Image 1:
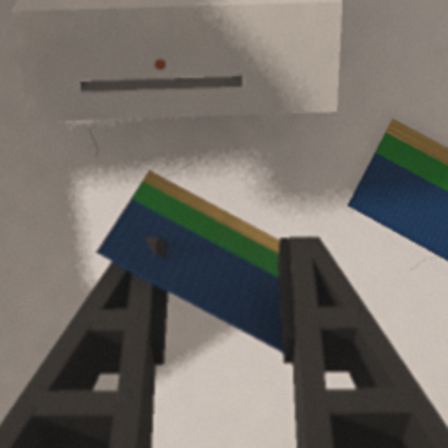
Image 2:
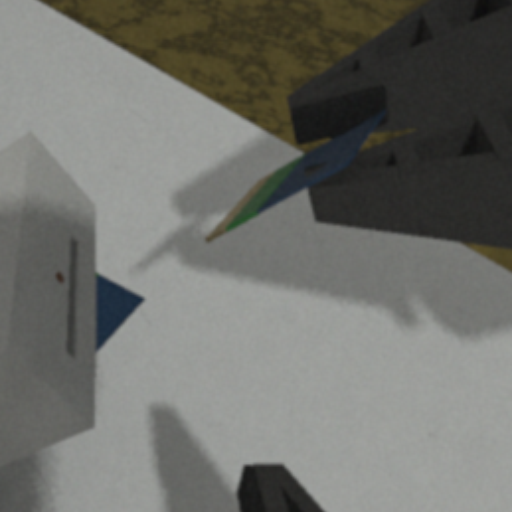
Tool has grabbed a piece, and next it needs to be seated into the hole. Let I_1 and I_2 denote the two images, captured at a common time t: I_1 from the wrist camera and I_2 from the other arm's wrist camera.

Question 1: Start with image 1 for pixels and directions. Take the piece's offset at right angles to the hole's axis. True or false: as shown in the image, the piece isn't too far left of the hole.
True
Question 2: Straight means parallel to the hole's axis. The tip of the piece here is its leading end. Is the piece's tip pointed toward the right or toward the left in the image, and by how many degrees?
Toward the right, 12°
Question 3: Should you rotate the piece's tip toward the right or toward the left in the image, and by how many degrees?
Toward the left, 12°
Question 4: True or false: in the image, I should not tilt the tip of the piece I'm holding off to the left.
False
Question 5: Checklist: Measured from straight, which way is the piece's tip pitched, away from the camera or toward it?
The tip is pitched 10° away from the camera.
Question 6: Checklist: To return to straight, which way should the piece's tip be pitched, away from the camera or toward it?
The tip should be pitched 10° toward the camera.
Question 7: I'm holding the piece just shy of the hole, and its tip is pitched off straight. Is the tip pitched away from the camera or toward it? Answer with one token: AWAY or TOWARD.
AWAY
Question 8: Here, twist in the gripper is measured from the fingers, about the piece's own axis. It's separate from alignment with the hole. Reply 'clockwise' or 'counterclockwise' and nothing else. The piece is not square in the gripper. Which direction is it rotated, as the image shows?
clockwise
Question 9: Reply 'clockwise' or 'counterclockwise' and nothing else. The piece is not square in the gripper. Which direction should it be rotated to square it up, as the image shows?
counterclockwise
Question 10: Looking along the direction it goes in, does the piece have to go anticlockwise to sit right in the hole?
Yes
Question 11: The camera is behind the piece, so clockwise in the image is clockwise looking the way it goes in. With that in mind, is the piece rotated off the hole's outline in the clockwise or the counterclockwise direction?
It's rotated off in the clockwise direction.
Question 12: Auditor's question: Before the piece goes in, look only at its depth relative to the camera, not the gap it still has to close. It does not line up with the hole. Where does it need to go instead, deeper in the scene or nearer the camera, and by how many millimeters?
Nearer the camera, 7 mm
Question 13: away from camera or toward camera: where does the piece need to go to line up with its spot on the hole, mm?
toward camera, 7 mm
